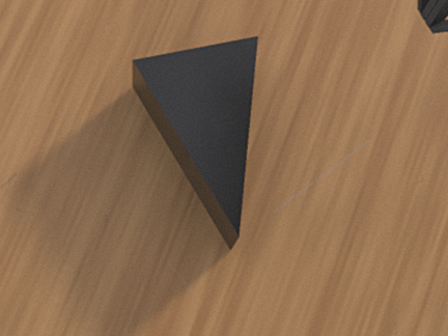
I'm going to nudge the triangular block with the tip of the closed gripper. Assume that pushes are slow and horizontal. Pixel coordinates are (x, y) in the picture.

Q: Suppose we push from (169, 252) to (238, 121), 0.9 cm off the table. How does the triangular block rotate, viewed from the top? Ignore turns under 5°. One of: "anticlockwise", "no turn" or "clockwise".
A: anticlockwise
